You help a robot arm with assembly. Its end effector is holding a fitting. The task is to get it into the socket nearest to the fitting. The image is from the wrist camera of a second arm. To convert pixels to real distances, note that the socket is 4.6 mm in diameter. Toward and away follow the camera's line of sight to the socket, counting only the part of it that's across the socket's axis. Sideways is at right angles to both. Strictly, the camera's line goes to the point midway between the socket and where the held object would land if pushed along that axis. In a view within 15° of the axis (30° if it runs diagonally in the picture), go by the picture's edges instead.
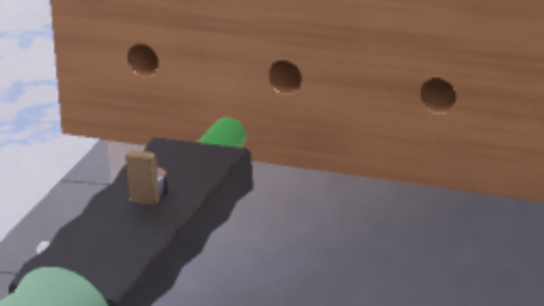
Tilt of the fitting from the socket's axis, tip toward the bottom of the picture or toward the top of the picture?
Up

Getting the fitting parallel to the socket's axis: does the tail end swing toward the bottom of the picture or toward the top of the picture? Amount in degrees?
4 degrees up

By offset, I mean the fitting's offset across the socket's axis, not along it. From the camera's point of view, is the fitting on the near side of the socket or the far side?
The near side.

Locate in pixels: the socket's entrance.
[285, 77]

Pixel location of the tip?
[230, 132]

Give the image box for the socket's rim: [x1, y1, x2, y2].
[268, 60, 301, 94]

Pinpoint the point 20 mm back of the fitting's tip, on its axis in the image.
[153, 217]

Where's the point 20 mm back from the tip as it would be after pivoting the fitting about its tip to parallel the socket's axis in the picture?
[145, 204]

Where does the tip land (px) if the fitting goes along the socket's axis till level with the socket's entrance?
[309, 65]
